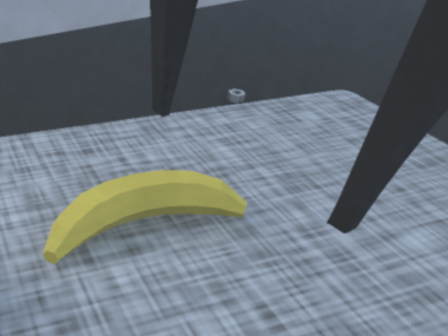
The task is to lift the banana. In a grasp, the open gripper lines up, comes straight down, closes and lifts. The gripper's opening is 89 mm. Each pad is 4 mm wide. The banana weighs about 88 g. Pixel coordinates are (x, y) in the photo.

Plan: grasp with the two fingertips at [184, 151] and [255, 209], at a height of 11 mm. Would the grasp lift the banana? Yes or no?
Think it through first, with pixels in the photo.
Way in: clear.
The fingers overlap it by 2 mm from their tips.
They meet a corner or a slope.
That's too steep for friction to hold.
Answer: No
